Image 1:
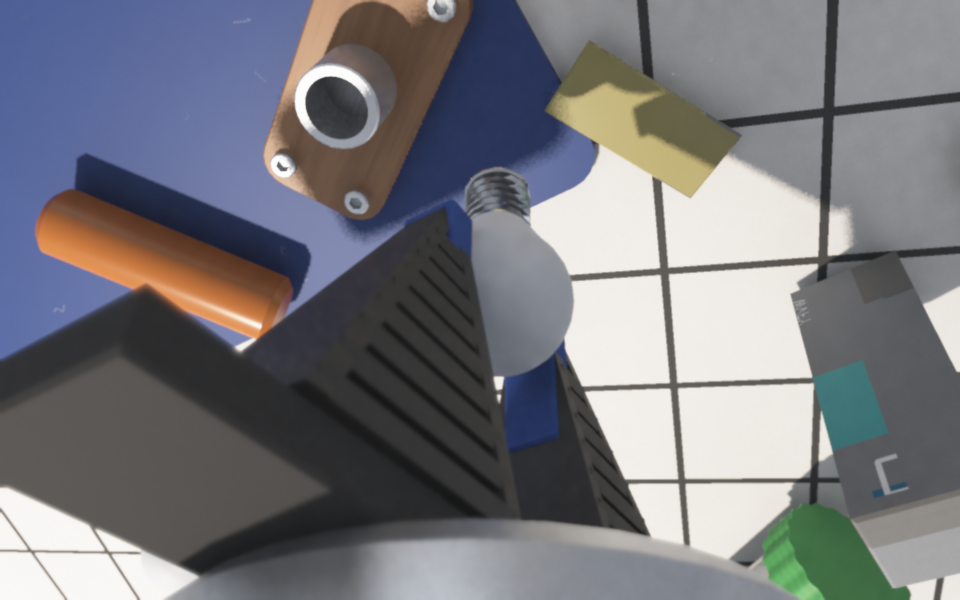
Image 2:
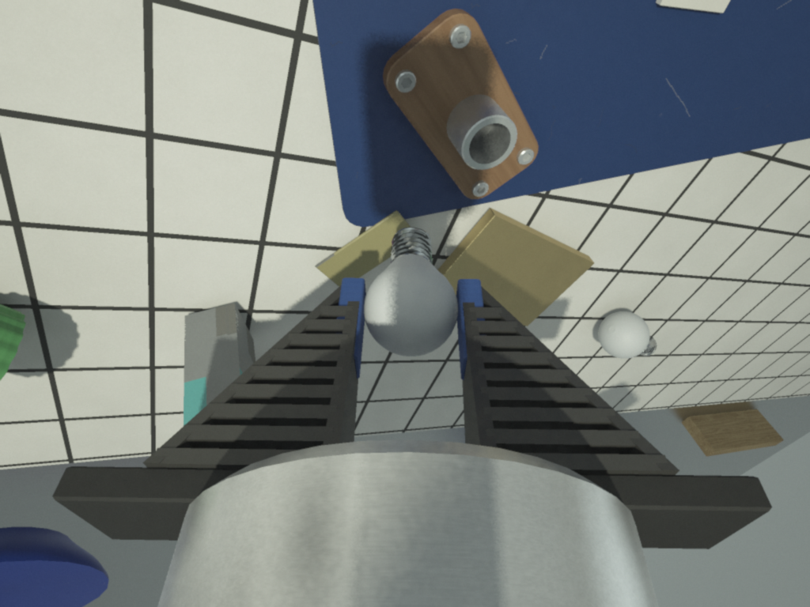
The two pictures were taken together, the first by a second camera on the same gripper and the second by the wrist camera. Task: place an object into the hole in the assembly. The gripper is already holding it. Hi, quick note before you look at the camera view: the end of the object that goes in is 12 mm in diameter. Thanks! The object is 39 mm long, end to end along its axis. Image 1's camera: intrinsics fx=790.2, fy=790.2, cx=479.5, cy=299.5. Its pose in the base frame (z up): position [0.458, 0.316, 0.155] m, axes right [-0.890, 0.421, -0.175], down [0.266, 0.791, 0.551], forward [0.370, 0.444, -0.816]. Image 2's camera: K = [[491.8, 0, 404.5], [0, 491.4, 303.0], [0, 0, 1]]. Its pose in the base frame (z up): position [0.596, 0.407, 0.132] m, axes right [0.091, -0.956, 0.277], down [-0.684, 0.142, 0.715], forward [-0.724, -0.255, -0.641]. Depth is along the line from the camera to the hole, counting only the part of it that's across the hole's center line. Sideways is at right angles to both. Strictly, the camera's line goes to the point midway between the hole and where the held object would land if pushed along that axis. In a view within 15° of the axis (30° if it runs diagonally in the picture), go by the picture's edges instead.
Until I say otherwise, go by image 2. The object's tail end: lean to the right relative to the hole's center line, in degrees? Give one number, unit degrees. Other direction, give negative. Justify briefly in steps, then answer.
Leading end at (411, 241)
30 mm back along its center line: (410, 319)
If it were straight, that would be at (445, 315)
The difference has a component of 30.1 px to the left
At about 3.86 px/mm, that's 30.1 / 3.86 = 7.8 mm
Its tail end leans asin(7.8 / 30) = 15° that way, so its leading end points to the right
=> -15
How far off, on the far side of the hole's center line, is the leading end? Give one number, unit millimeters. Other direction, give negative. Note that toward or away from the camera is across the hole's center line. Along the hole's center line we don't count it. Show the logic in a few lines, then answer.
Image 2: leading end at (411, 241), hole at (490, 144)
Image 1: leading end at (497, 191), hole at (336, 108)
Let g be the gap along the axis, d the offset away from image 2's camera, and s the offset to the right in image 2
s ≈ -33.2 mm
In image 2 it looks 7.1 mm out along the axis: 0.63 g + 0.76 d + 0.14 s = 7.1
In image 1 it looks -9.2 mm out along the axis: 0.48 g - 0.86 d + 0.2 s = -9.2
Solving: g = 9.0 mm, d = 8.0 mm
=> 8.0
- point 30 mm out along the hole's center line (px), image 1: (275, 175)
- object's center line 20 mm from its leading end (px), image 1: (497, 270)
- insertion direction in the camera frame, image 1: [0.17, -0.55, 0.82]
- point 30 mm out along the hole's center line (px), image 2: (537, 206)
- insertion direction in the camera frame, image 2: [-0.28, -0.72, 0.64]
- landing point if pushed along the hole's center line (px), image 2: (403, 223)
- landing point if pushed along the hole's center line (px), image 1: (504, 171)
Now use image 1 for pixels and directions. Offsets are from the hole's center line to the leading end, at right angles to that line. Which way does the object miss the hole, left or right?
right
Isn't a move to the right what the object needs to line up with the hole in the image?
No
